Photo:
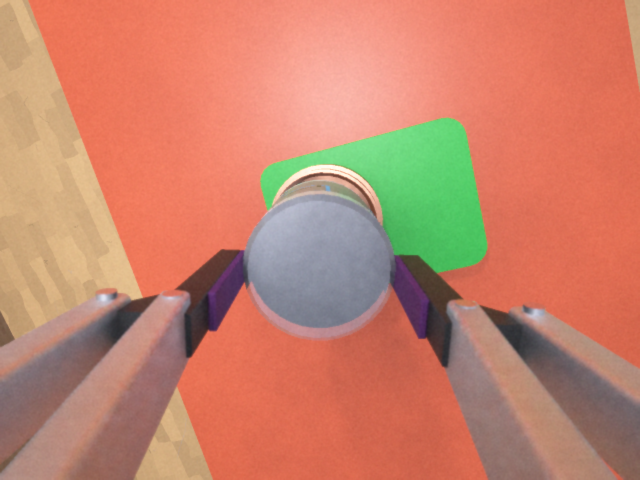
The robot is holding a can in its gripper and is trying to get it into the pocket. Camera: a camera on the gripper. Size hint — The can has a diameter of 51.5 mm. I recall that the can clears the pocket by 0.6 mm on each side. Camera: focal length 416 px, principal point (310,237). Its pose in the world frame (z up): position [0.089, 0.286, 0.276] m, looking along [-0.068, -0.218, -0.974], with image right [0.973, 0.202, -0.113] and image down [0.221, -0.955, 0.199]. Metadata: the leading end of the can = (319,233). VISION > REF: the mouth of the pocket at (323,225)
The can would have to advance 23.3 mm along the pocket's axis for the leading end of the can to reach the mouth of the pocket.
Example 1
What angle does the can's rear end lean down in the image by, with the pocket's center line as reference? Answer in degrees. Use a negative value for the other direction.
0.9
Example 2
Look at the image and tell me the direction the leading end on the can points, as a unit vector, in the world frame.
[-0.09, 0.00, -1.00]
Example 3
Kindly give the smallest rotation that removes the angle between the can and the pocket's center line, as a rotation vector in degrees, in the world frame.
[0, -5, 0]
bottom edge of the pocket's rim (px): (323,273)
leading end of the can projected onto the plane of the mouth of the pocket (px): (323,225)
